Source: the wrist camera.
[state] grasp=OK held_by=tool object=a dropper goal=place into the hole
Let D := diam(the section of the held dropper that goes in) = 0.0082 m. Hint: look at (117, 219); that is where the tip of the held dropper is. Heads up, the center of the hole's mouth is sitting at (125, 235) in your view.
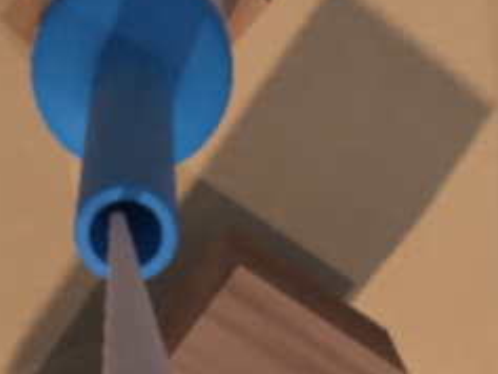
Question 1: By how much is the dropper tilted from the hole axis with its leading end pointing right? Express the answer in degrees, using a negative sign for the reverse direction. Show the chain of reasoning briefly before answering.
Leading end at (117, 219)
30 mm back along its center line: (133, 346)
If it were straight, that would be at (110, 347)
The difference has a component of 22.8 px right
At about 10.5 px/mm, that's 22.8 / 10.5 = 2.2 mm
Its rear end leans asin(2.2 / 30) = 4° that way, so its leading end points left
So: -4

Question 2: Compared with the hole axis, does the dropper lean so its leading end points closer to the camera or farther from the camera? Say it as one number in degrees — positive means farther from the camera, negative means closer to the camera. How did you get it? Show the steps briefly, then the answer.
If it were straight, the dropper would be seen about 23° from end-on
It's seen about 23° from end-on
Its rear end leans 23 - 23 = 0°
So: 0

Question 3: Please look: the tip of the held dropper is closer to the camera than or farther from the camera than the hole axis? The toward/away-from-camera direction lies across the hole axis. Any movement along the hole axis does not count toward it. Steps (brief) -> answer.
Leading end at (117, 219), hole at (125, 235)
Gap along the axis ≈ 0.2 mm
Pushed straight in, it lands at (117, 218)
Its miss has a component of 16.1 px closer to the camera
Scale that way ≈ 8.28 px/mm
Offset = 16.1 / 8.28 = 1.9 mm
So: closer

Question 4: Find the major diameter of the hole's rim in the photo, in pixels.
75 px

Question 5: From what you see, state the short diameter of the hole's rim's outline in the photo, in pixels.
71 px

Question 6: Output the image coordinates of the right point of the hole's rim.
(163, 237)

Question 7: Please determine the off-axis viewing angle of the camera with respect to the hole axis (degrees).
24°
